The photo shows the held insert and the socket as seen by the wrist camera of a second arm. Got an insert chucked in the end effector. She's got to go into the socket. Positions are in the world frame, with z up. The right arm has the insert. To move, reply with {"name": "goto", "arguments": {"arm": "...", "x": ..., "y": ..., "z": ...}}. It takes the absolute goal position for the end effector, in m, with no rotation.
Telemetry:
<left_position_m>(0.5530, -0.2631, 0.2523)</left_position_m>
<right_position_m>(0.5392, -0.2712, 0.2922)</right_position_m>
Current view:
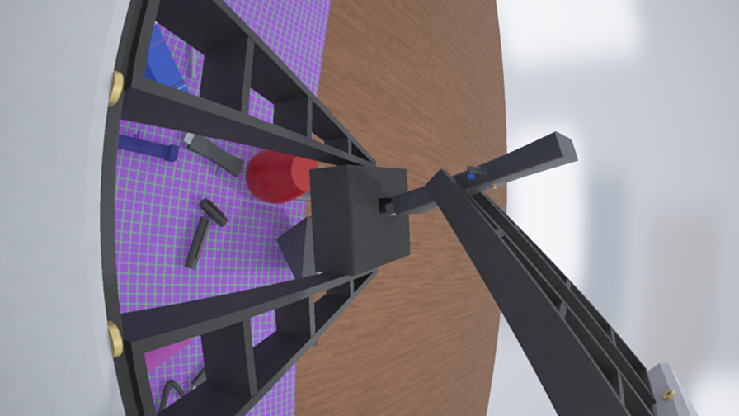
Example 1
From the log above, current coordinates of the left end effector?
(0.5530, -0.2631, 0.2523)
